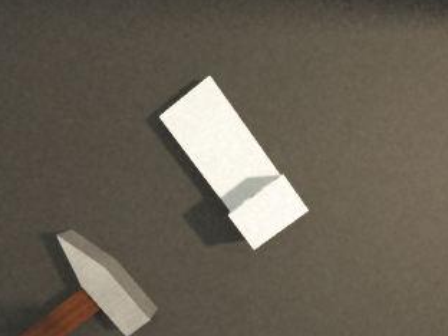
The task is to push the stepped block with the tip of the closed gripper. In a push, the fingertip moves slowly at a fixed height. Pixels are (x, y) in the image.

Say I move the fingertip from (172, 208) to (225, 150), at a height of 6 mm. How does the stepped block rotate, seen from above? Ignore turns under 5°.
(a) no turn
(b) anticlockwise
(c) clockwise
c
